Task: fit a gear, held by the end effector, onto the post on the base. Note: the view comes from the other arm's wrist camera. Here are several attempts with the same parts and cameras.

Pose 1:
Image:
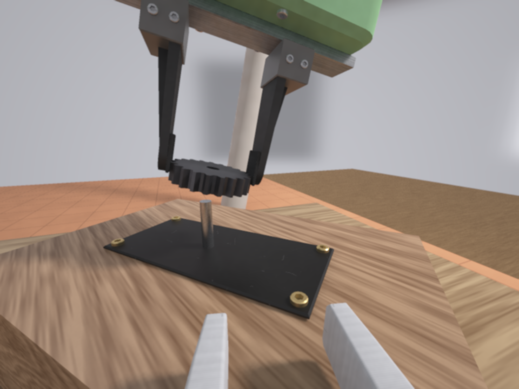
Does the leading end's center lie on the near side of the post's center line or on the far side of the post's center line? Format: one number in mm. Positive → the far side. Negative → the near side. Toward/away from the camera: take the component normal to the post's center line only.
1.2

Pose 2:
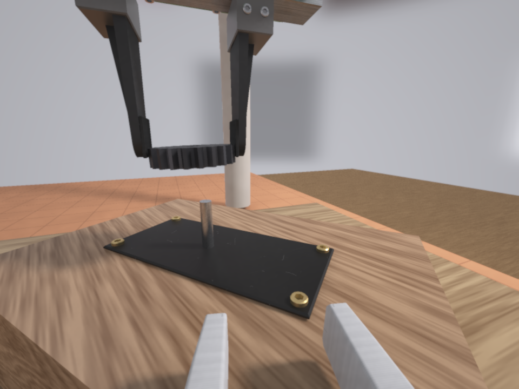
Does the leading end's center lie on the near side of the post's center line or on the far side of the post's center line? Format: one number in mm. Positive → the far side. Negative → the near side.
1.8

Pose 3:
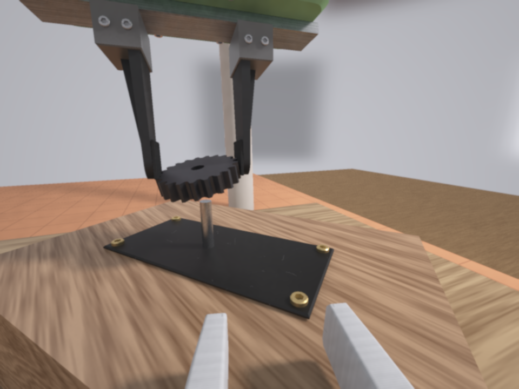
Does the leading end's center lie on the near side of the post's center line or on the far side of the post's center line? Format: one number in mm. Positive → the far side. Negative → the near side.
2.1

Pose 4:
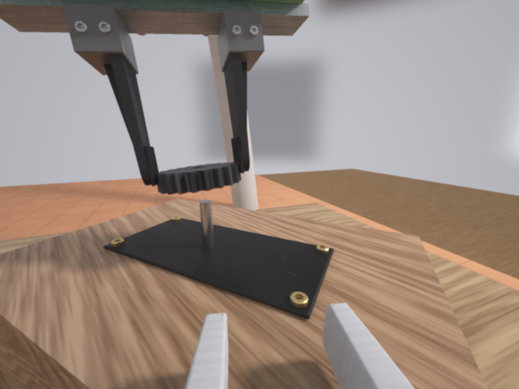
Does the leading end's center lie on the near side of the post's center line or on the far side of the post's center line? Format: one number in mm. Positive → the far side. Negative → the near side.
-0.1

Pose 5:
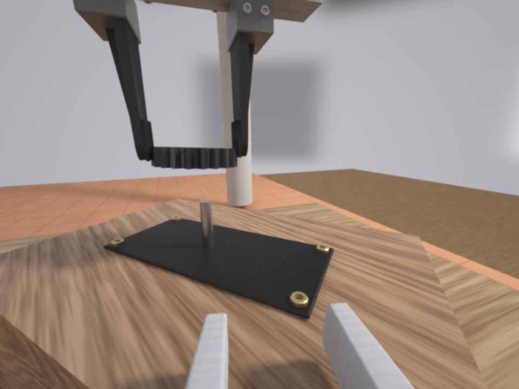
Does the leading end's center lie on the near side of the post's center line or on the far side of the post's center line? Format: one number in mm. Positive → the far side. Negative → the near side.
1.1

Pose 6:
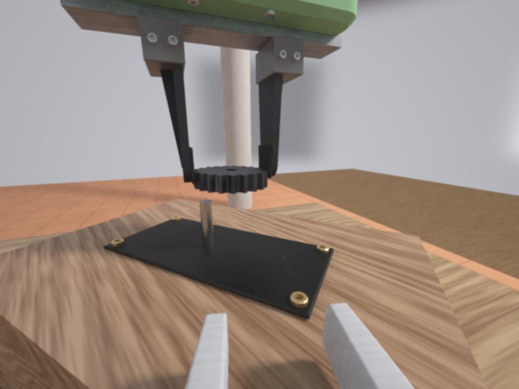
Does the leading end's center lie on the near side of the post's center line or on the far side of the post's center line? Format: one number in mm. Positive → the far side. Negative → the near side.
9.4

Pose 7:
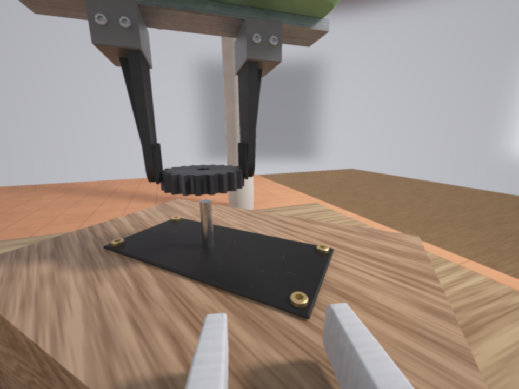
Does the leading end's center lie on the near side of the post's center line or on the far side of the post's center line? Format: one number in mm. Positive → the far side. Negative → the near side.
0.0

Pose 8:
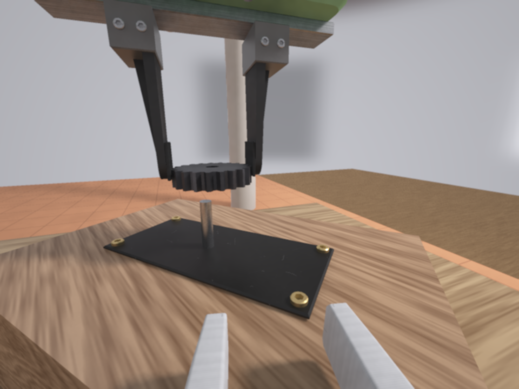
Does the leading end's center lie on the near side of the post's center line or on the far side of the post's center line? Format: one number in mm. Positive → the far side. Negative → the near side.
3.9
